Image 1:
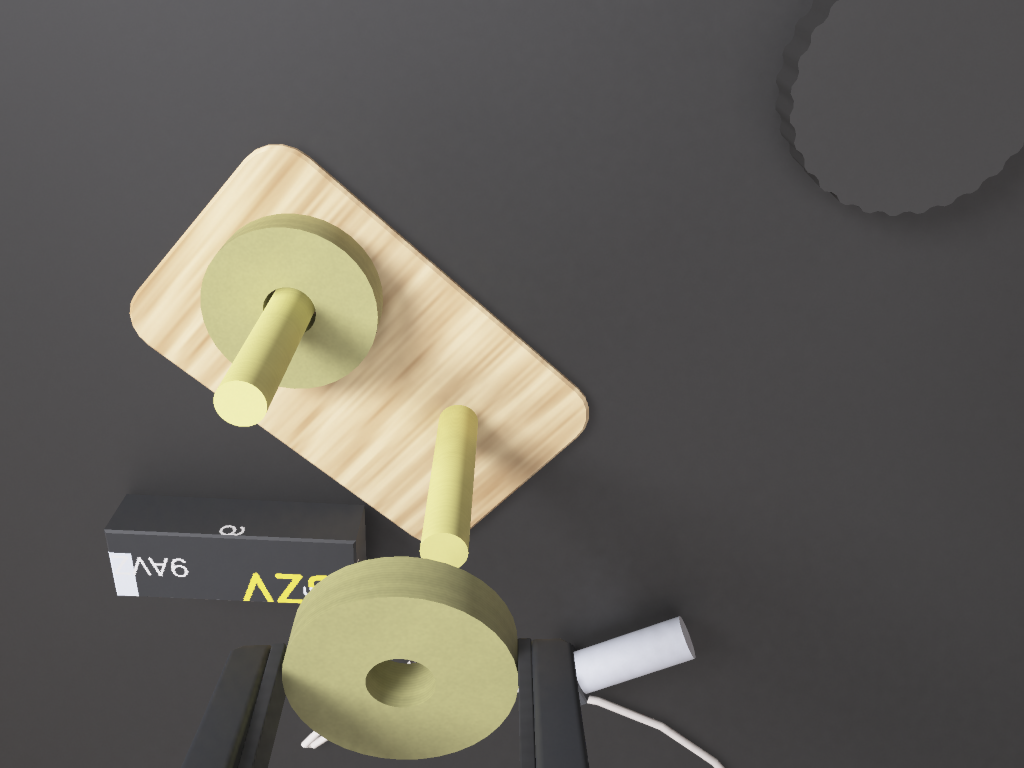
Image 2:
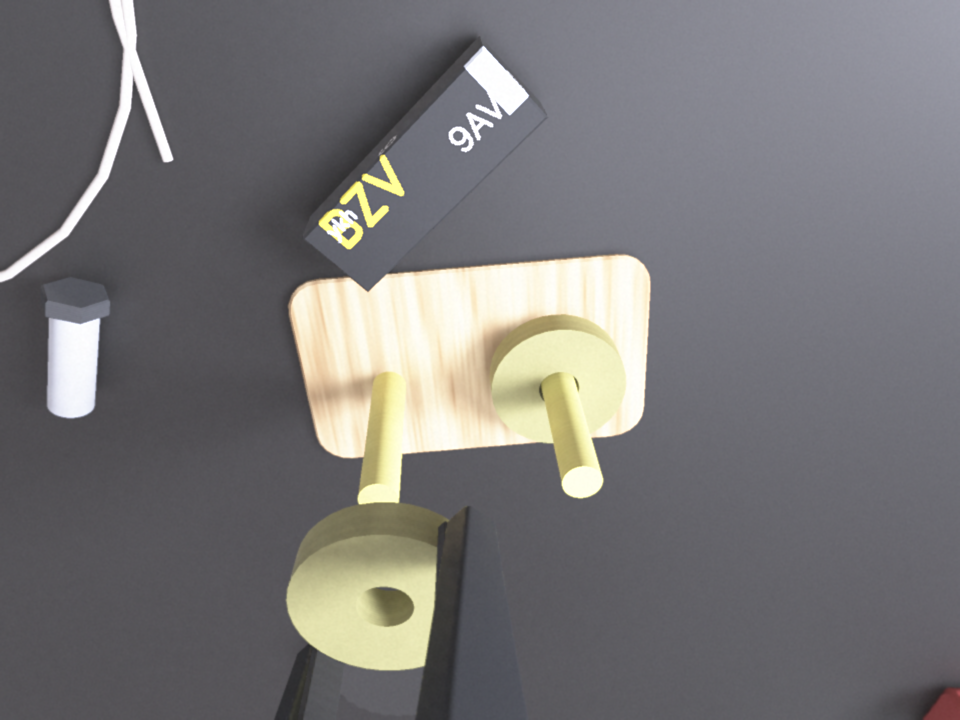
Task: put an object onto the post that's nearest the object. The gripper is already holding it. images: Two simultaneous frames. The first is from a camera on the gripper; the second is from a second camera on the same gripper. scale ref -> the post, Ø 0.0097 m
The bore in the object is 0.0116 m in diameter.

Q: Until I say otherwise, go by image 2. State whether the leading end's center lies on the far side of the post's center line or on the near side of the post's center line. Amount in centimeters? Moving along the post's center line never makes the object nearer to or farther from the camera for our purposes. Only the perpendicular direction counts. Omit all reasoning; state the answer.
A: Near side, 0.3 cm
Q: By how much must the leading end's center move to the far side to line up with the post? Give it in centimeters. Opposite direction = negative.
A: 0.3
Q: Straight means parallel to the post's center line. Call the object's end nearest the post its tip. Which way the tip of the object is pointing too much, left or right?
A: It points too much to the right.
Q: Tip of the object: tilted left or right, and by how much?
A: Right by 2°
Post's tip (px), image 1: (444, 552)
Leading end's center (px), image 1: (405, 640)
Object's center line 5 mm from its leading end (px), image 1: (403, 662)
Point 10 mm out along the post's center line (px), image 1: (440, 586)
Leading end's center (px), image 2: (389, 571)
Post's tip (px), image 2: (378, 499)
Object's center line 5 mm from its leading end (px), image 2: (387, 589)
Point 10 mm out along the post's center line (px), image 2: (375, 529)
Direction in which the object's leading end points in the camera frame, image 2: [-0.01, -0.51, 0.86]
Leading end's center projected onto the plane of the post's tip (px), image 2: (395, 490)
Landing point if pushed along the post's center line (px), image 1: (419, 546)
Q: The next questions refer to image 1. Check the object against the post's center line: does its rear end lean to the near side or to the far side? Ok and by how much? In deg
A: Far side, 2 degrees
